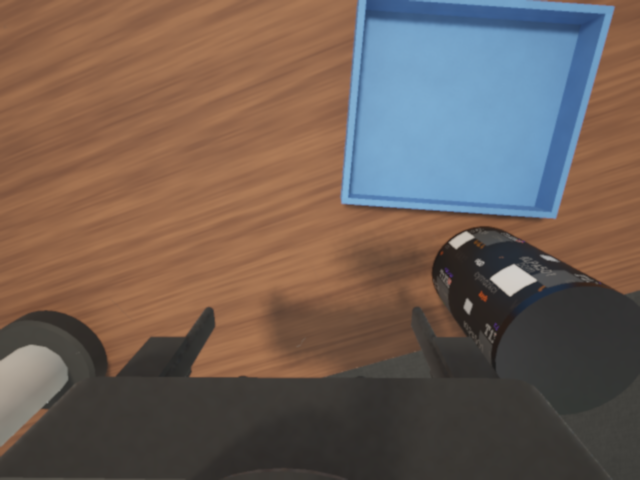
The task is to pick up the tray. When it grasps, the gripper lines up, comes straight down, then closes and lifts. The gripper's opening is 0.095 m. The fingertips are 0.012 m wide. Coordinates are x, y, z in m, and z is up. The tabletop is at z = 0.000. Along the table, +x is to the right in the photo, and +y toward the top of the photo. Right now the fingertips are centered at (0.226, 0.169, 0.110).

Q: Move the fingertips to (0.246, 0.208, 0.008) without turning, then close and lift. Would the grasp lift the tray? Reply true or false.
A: false

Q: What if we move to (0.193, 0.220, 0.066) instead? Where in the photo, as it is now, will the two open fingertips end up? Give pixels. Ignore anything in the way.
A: (174, 197) and (340, 196)

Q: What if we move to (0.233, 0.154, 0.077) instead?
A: (246, 312) and (407, 311)

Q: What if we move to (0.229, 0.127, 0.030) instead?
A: (257, 313) and (384, 313)

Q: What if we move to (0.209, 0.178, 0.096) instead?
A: (189, 287) and (372, 287)

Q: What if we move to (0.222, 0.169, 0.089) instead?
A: (220, 297) and (395, 297)

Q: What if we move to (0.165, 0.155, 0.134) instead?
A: (63, 372) and (279, 373)

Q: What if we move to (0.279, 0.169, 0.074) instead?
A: (323, 286) and (487, 286)

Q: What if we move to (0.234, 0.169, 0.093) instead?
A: (240, 301) and (419, 300)
